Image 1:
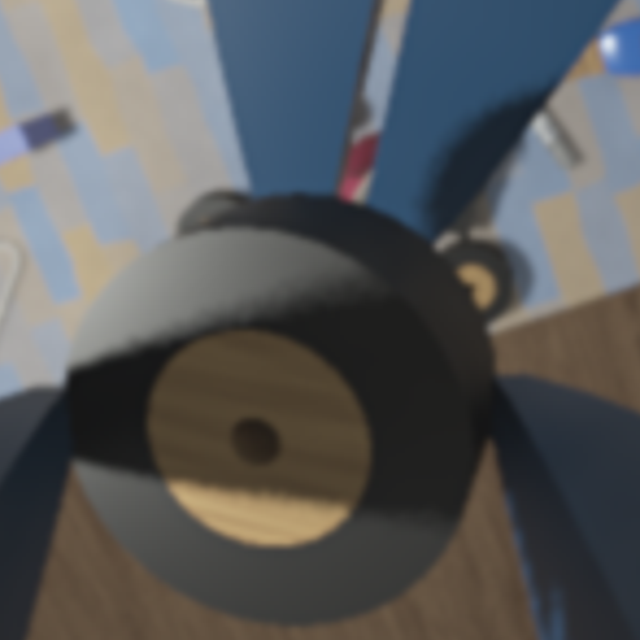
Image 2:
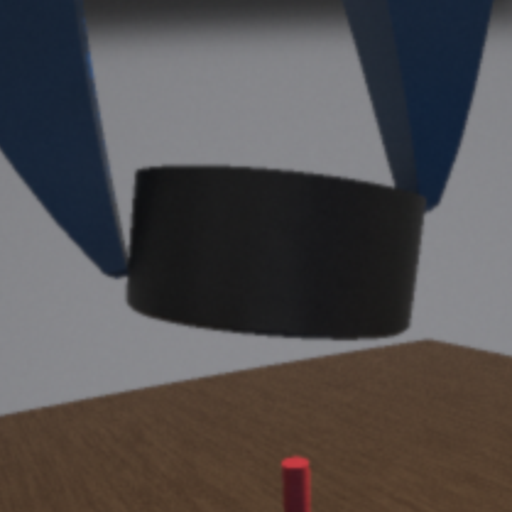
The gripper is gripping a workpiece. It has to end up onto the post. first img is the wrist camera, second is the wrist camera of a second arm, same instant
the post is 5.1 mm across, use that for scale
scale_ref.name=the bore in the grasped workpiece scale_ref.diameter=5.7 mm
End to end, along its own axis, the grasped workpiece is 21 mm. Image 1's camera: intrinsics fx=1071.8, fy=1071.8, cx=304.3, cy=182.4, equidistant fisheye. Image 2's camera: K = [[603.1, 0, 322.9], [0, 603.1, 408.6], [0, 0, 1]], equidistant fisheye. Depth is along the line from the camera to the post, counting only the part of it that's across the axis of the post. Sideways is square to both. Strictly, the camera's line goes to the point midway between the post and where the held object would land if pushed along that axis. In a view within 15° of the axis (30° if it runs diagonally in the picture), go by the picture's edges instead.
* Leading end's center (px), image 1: (312, 375)
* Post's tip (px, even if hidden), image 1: (312, 335)
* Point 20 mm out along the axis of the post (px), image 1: (288, 381)
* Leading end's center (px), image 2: (268, 312)
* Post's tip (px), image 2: (295, 462)
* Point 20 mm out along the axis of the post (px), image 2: (291, 357)
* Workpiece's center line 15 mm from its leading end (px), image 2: (277, 220)
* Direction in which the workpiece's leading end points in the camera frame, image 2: [-0.11, 0.95, 0.28]
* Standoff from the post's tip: 28.9 mm
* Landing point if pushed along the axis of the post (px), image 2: (275, 475)
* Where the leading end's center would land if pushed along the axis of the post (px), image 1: (342, 308)
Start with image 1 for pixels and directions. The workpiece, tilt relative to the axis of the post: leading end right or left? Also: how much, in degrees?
7 degrees right
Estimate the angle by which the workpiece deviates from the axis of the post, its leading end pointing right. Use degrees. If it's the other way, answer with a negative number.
7
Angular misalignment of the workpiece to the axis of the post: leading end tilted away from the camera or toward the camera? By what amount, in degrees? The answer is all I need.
3 degrees toward
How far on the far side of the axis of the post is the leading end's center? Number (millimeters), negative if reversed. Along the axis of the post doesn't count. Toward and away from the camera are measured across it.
-5.8
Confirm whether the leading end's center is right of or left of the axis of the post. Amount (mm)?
2.3 mm right
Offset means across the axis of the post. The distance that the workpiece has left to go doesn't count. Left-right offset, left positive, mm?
-2.3 mm
